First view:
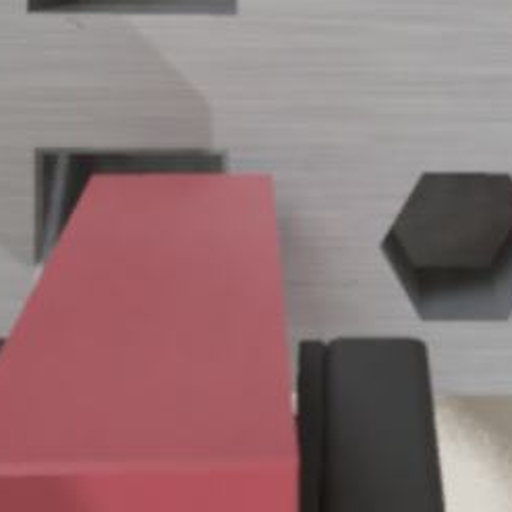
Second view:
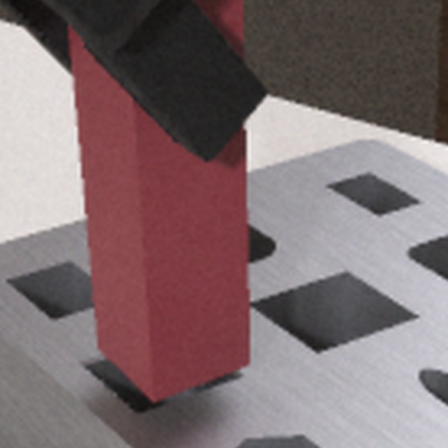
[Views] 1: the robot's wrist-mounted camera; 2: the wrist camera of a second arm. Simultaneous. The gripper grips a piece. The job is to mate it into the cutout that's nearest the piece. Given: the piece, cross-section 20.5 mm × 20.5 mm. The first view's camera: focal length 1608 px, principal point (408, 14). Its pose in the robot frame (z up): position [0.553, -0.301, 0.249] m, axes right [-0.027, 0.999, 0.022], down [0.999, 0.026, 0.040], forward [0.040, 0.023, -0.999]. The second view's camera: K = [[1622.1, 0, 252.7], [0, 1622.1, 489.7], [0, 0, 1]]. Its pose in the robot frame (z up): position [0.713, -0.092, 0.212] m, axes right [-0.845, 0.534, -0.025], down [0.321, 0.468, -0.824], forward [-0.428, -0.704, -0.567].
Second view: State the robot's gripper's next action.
Tilt the piece's back end 5 degrees away from the camera, pivoting on its tip. Shift the piece 2.6 mm left and 6.4 mm away from the camera. Then slide it straight in.
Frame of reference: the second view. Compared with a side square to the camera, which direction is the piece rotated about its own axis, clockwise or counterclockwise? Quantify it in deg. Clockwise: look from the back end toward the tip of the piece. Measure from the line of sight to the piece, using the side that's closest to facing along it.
Counterclockwise, 29 degrees
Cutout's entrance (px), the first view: (131, 244)
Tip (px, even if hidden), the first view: (183, 260)
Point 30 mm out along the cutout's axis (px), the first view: (86, 298)
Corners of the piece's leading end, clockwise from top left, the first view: (98, 178), (267, 177), (266, 341), (98, 344)
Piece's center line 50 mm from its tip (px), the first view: (160, 397)
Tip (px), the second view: (173, 358)
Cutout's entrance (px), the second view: (160, 369)
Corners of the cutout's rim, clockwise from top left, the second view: (83, 362), (179, 330), (238, 376), (139, 411)
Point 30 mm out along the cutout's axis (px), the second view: (150, 224)
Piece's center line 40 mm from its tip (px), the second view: (162, 163)
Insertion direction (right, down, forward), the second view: [0.03, 0.82, 0.57]
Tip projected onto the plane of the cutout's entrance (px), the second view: (175, 385)
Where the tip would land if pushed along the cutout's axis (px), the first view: (188, 251)
